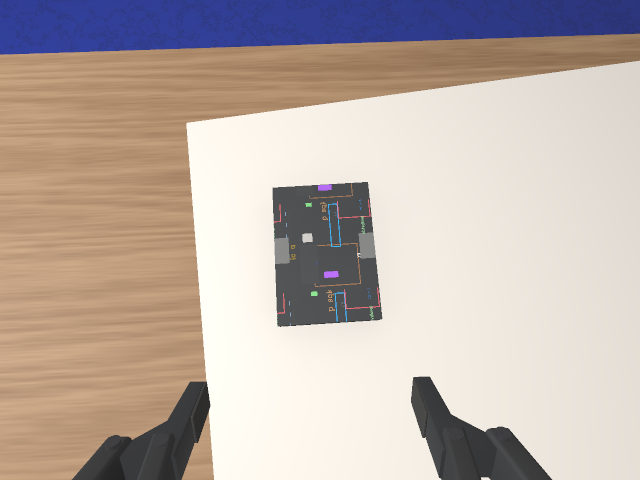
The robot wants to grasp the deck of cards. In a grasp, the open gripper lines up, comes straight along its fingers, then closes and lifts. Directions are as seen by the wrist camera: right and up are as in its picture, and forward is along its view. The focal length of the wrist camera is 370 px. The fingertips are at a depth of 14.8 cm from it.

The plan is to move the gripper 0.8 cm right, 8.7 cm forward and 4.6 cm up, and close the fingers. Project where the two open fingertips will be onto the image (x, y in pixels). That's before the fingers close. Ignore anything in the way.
[262, 264] and [390, 261]

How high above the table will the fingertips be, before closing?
1.7 cm

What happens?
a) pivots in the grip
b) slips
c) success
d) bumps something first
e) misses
c

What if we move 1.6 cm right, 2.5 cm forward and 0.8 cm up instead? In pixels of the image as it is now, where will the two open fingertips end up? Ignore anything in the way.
[260, 353] and [433, 349]

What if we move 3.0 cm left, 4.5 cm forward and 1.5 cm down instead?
[176, 386] and [332, 383]

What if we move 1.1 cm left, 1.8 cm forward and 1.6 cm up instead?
[195, 341] and [377, 338]
